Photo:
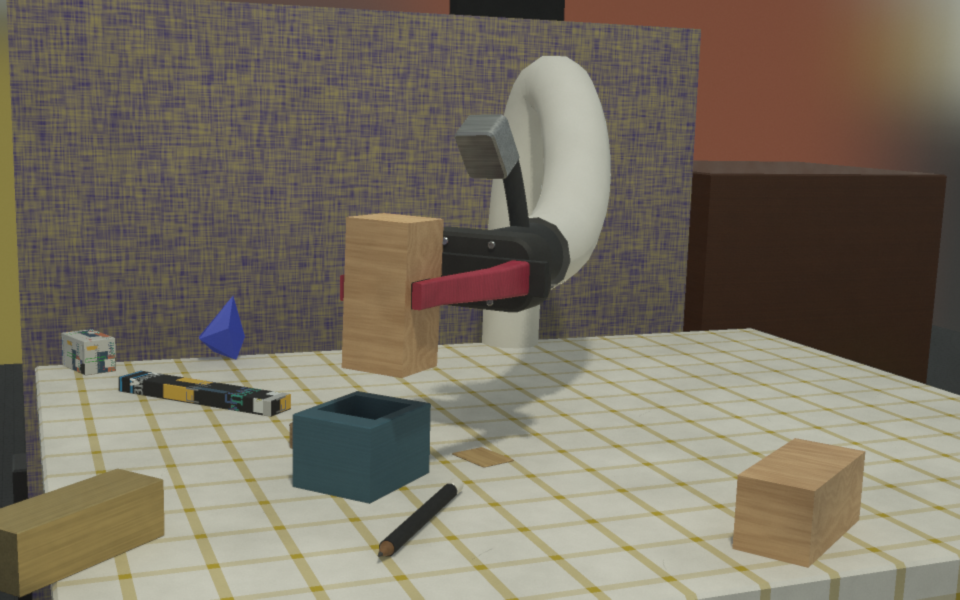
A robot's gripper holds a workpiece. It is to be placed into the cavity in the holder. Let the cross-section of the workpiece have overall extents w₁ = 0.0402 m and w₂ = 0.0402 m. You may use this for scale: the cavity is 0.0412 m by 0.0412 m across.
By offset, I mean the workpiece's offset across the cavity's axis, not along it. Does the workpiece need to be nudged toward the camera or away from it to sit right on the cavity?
Away from it

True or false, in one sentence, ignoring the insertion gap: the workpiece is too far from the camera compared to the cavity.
False, it is not too far from the camera.

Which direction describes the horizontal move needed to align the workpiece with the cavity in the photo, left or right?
Left

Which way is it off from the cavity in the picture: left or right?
Right
